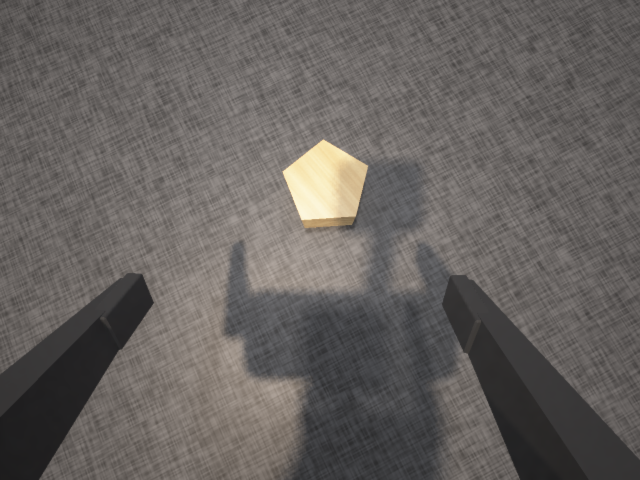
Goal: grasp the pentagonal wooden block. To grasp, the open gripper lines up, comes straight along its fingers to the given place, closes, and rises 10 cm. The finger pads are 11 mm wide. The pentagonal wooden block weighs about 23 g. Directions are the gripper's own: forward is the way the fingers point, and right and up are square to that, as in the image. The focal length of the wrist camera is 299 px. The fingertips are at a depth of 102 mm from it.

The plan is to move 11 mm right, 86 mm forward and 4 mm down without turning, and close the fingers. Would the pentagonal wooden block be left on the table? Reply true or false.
false

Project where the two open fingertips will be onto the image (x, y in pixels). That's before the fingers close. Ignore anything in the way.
(242, 197) and (413, 197)

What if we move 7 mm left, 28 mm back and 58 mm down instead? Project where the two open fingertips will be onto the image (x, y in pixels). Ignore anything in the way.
(140, 461) and (417, 465)
